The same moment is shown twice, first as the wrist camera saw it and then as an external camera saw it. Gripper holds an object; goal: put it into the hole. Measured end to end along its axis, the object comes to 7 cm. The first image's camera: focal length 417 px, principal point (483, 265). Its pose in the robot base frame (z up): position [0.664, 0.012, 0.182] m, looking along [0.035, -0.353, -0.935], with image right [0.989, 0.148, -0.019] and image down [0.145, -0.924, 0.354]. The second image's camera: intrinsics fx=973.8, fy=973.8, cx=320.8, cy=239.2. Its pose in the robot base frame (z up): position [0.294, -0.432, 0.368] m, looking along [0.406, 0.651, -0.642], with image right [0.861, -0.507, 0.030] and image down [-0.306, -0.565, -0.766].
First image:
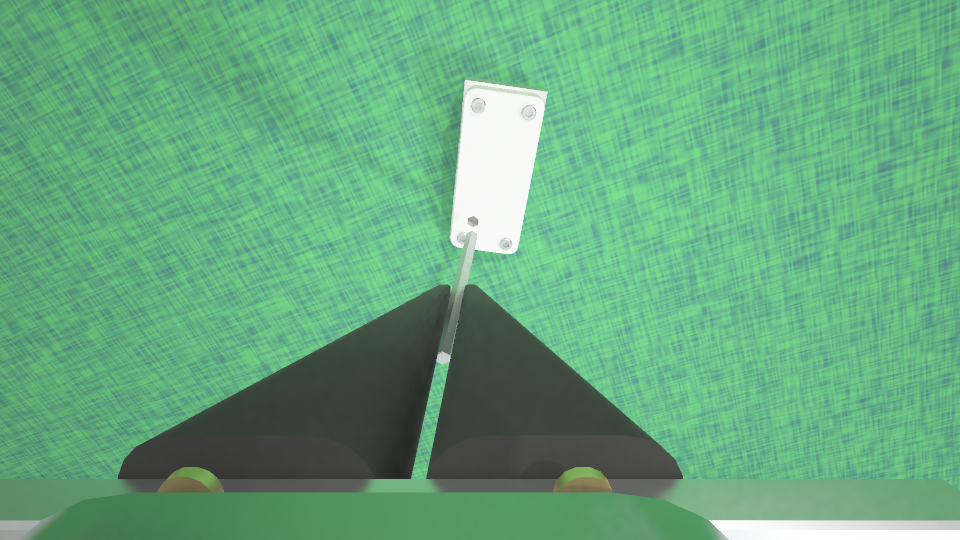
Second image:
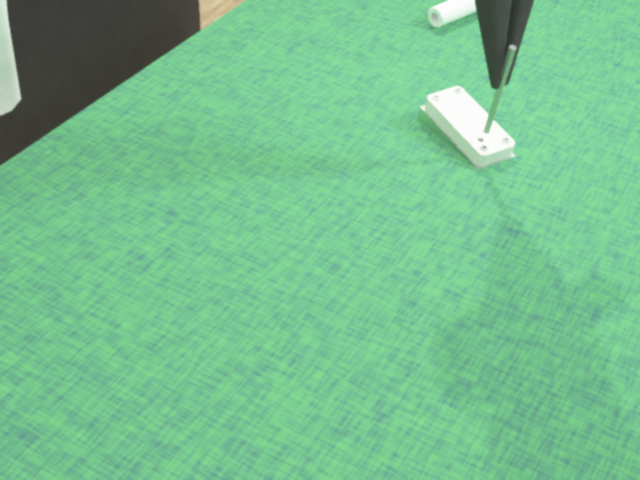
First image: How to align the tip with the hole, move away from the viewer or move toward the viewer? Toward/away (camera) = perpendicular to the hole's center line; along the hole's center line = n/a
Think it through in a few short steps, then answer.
The first image: tip at (472, 235), hole at (472, 221)
The second image: tip at (486, 132), hole at (480, 139)
Let g be the gap along the axis, d the offset away from the first image's camera, and s the offset to the right in the first image
s ≈ 0.5 mm
In the first image it looks 5.5 mm out along the axis: 0.42 g + 0.91 d = 5.5
In the second image it looks 5.7 mm out along the axis: 0.77 g - 0.43 d + 0.47 s = 5.7
Solving: g = 8.3 mm, d = 2.2 mm
=> toward
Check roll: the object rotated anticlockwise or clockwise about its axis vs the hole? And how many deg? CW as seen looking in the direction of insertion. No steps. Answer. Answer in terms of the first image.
7 deg anticlockwise
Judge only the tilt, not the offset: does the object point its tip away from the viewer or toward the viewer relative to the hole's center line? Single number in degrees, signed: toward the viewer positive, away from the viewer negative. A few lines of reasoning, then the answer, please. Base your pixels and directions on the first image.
Tip at (472, 235)
50 mm back along its center line: (453, 311)
If it were straight, that would be at (461, 308)
The difference has a component of 3.6 px away from the viewer
At about 2.67 px/mm, that's 3.6 / 2.67 = 1.3 mm
Its tail end leans asin(1.3 / 50) = 1° that way, so its tip points toward the viewer
=> +1
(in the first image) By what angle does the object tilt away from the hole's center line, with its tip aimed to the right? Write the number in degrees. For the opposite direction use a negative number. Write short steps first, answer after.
Tip at (472, 235)
50 mm back along its center line: (453, 311)
If it were straight, that would be at (461, 308)
The difference has a component of 7.1 px to the left
At about 3.31 px/mm, that's 7.1 / 3.31 = 2.1 mm
Its tail end leans asin(2.1 / 50) = 2° that way, so its tip points to the right
=> +2
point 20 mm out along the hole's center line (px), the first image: (469, 243)
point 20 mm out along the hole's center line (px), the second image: (487, 116)
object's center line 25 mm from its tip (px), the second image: (495, 103)
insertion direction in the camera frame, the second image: [-0.12, 0.66, 0.74]
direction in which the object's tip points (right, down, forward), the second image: [-0.09, 0.63, 0.77]
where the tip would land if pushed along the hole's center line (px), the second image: (483, 141)
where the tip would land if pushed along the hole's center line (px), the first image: (473, 226)
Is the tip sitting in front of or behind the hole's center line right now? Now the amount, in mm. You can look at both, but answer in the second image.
1.2 mm in front
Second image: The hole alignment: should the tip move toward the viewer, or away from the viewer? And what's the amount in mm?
1.2 mm away
